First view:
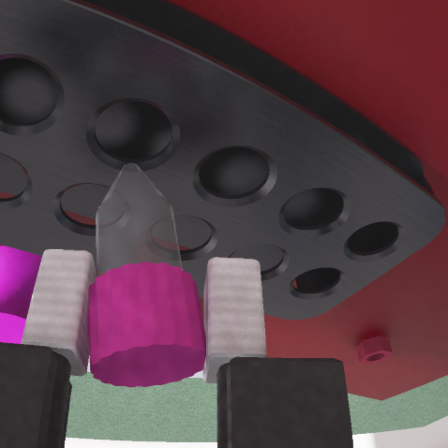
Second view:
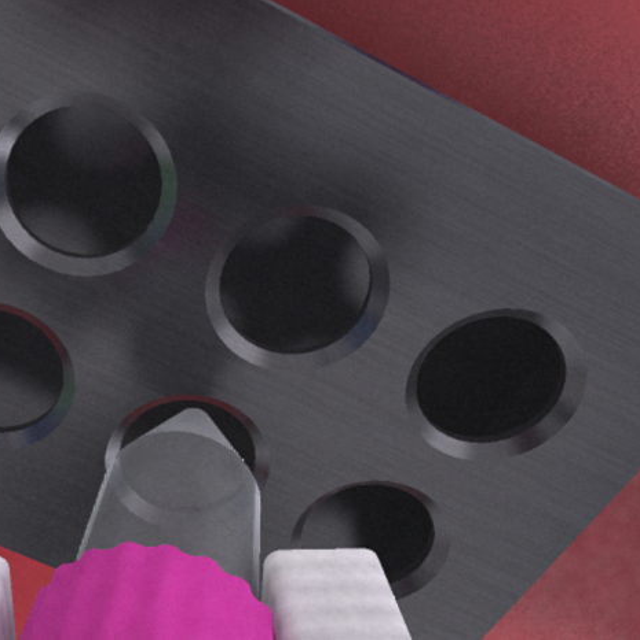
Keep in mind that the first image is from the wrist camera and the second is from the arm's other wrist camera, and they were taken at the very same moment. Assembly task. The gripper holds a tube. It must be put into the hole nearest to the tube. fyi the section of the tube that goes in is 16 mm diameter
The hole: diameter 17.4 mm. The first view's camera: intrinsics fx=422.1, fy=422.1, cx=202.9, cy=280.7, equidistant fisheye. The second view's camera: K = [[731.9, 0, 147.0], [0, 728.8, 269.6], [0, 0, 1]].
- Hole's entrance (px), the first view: [132, 137]
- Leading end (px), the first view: [130, 169]
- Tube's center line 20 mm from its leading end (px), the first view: [136, 238]
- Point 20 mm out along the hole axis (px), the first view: [126, 203]
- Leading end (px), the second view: [194, 422]
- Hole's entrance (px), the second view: [187, 465]
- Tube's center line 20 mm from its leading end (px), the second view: [173, 537]
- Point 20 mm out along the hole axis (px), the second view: [188, 587]
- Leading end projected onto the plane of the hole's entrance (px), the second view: [193, 412]
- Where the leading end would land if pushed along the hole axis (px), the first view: [131, 163]
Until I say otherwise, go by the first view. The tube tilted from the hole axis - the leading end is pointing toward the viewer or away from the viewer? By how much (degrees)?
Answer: 1° toward
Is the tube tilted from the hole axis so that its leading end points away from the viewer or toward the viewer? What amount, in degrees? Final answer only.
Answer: 1° toward
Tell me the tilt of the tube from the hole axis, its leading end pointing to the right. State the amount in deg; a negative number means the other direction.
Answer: -7
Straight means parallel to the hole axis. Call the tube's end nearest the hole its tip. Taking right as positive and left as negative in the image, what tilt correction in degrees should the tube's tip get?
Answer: 7°
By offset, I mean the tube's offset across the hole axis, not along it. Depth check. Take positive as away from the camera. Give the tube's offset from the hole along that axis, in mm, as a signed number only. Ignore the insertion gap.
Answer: +8
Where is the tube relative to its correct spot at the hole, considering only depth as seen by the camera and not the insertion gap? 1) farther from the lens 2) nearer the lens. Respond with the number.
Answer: 1
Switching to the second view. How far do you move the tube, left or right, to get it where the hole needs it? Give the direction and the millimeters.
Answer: 1 mm left
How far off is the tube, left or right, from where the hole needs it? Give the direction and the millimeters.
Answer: 1 mm right
